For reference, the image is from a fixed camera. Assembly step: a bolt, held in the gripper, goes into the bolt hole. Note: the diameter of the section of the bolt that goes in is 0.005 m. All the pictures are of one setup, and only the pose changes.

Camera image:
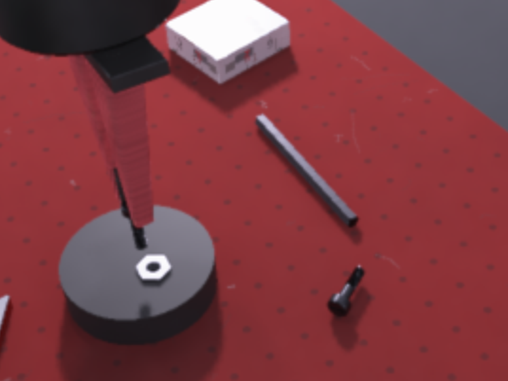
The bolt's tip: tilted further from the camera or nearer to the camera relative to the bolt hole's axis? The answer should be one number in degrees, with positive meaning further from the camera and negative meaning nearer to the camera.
-4
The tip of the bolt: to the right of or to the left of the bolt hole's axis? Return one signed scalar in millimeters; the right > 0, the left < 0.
-3.1
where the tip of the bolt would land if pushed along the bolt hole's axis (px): [144, 263]
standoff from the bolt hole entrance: 9.9 mm

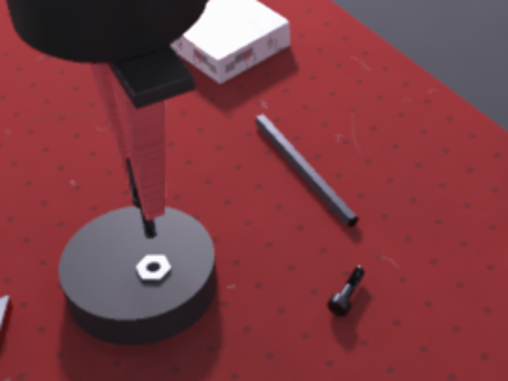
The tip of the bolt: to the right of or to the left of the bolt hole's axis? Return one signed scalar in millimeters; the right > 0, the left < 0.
1.4
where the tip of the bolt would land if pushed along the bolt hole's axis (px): [156, 265]
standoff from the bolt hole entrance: 18.0 mm

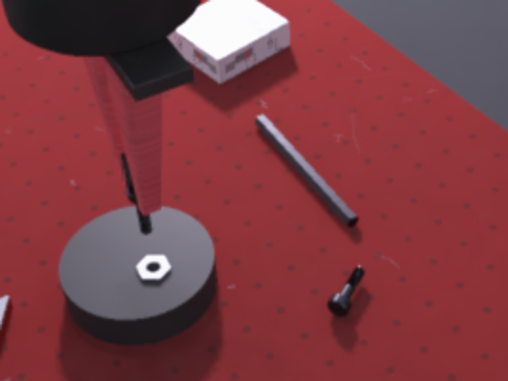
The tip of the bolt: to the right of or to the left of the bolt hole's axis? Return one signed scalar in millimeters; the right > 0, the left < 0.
0.0
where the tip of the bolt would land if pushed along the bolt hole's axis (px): [153, 266]
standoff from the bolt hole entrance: 21.1 mm

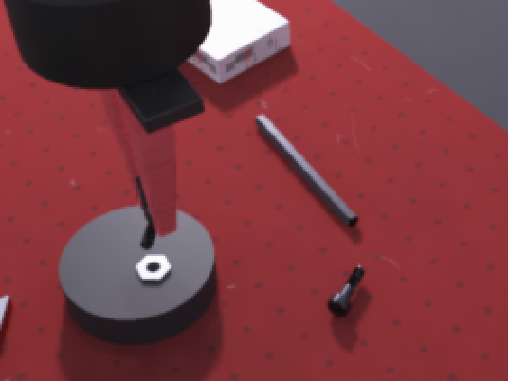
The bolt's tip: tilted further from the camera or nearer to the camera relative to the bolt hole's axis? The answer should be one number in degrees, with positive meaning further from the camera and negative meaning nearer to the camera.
9
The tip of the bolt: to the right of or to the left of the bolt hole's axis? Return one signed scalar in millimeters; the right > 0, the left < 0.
-1.2
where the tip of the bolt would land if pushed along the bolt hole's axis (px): [150, 266]
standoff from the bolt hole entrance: 12.5 mm

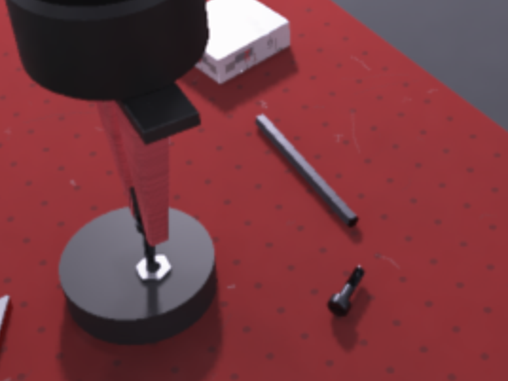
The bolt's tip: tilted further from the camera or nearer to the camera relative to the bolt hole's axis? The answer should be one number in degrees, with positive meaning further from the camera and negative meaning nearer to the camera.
-1
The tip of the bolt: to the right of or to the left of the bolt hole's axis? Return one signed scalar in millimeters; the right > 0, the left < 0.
-0.6
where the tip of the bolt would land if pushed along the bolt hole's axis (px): [150, 260]
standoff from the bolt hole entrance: 0.3 mm

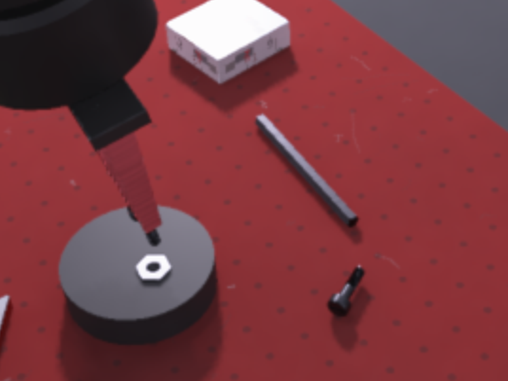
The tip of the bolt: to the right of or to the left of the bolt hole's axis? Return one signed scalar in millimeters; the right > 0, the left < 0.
2.6
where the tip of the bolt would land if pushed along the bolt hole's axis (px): [159, 263]
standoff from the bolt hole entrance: 12.9 mm

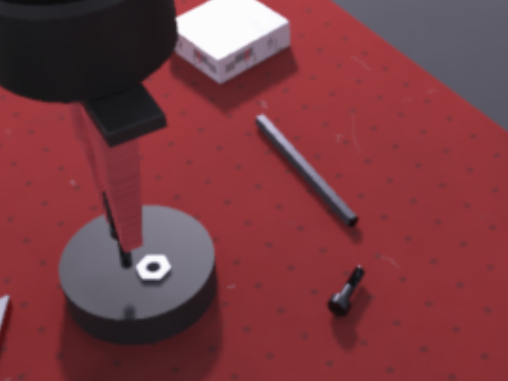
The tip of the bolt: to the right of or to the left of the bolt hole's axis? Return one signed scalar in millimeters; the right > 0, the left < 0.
-10.2
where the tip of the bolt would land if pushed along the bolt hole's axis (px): [129, 275]
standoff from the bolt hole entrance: 6.7 mm

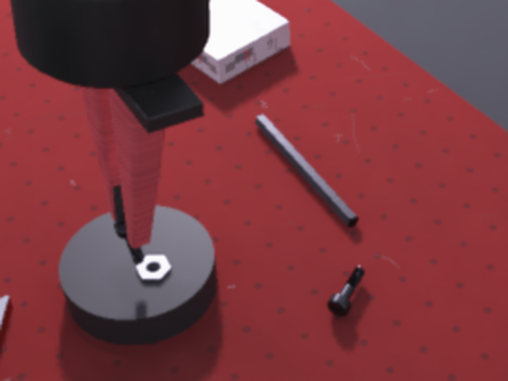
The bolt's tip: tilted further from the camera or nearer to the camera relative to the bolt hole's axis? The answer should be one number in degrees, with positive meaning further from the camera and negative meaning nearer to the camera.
2
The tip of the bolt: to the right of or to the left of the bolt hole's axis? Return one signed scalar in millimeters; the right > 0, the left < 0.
-5.0
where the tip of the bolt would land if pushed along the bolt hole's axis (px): [141, 271]
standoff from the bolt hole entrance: 6.6 mm
